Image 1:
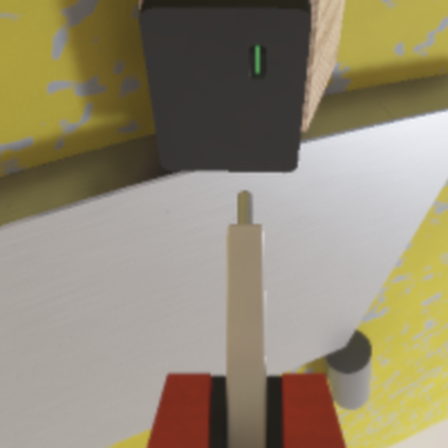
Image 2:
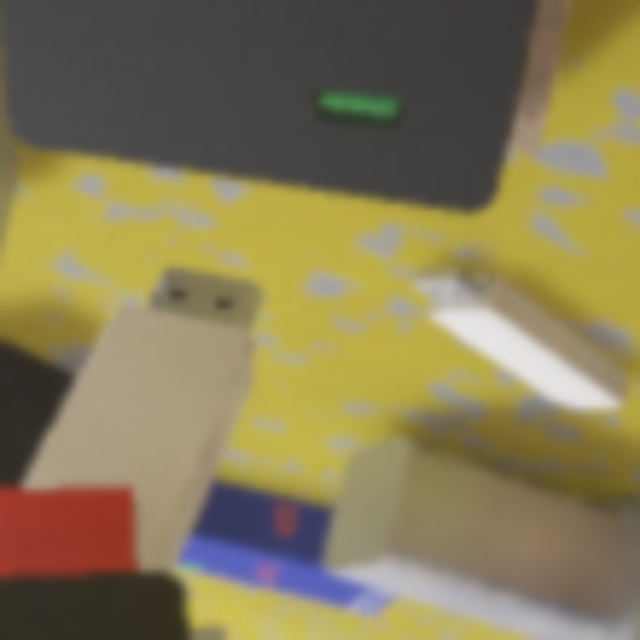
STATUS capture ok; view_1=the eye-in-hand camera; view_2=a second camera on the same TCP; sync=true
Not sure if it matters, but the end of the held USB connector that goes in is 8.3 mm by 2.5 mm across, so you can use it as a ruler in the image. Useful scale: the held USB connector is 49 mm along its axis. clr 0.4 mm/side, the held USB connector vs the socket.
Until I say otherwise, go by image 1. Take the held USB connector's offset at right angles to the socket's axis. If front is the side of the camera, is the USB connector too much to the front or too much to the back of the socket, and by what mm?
Too much to the back, 5.7 mm.
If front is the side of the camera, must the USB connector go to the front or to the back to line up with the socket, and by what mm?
To the front, 5.7 mm.
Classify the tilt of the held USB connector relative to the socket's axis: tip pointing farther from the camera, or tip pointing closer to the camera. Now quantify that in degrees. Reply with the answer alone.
closer, 3 degrees
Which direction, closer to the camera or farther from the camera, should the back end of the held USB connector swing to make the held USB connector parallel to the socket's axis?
closer
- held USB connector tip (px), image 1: (245,203)
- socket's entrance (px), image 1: (257,62)
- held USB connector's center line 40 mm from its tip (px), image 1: (246,440)
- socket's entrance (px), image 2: (356,111)
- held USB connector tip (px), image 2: (213,283)
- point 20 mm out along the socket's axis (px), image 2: (307,248)
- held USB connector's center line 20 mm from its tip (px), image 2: (128,464)
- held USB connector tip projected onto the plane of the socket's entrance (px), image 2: (294,86)
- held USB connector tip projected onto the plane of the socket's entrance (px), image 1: (248,84)
